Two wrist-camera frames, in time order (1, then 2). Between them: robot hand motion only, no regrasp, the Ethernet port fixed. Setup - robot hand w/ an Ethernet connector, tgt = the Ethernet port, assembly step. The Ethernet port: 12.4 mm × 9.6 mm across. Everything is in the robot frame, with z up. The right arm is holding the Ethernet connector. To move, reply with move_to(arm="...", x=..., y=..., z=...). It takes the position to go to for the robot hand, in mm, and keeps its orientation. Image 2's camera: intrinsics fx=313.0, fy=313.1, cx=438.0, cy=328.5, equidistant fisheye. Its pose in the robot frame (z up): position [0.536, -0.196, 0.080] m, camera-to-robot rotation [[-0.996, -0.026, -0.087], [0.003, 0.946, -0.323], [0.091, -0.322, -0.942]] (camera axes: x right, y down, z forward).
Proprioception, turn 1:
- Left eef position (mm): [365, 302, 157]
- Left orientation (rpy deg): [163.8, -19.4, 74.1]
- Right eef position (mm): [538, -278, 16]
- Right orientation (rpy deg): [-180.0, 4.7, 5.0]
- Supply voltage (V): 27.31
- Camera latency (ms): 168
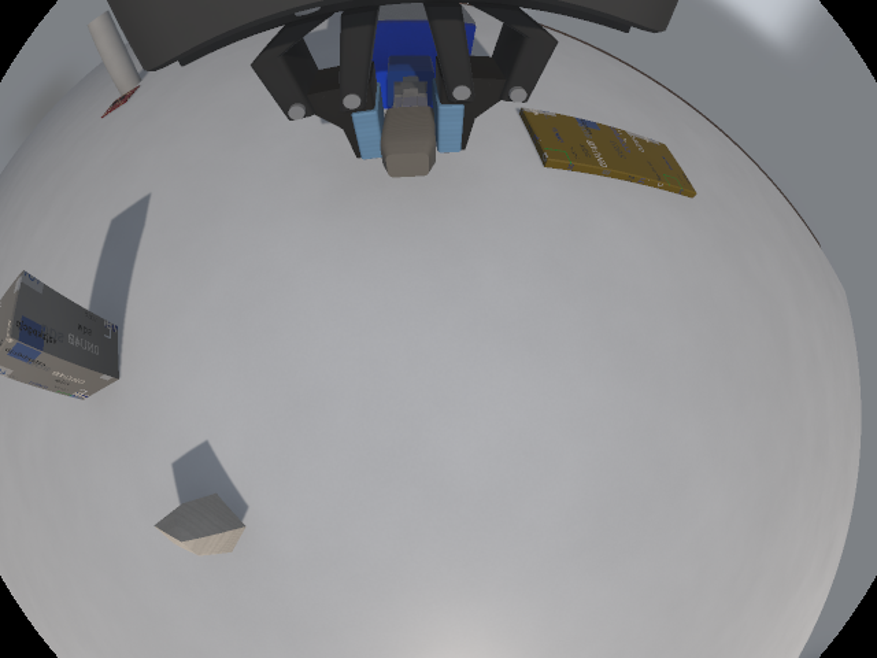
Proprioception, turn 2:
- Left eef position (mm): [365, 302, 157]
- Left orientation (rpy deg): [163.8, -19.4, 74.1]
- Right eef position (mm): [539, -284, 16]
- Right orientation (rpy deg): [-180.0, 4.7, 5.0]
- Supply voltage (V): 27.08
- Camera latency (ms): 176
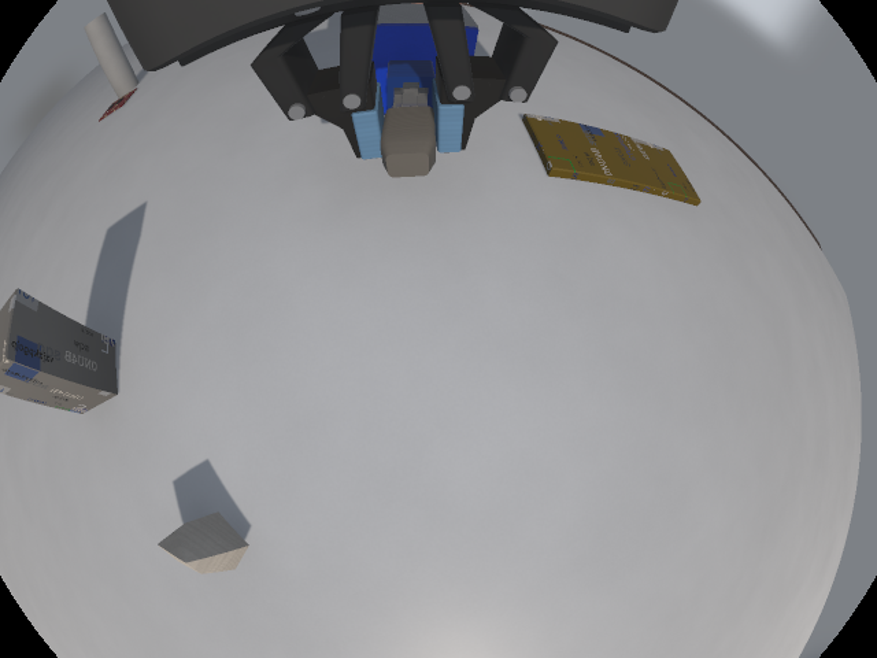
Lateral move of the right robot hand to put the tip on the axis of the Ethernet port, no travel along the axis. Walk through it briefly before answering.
Now at [539, -284, 16]
Move by [0, 0, 1]
x: 539 + 0 = 539
y: -284 + 0 = -284
z: 16 + 1 = 17
So: move_to(arm="right", x=539, y=-284, z=17)

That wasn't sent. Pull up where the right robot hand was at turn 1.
[538, -278, 16]

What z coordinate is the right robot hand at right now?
16 mm

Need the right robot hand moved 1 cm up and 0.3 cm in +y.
move_to(arm="right", x=539, y=-281, z=26)

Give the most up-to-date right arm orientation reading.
[-180.0, 4.7, 5.0]
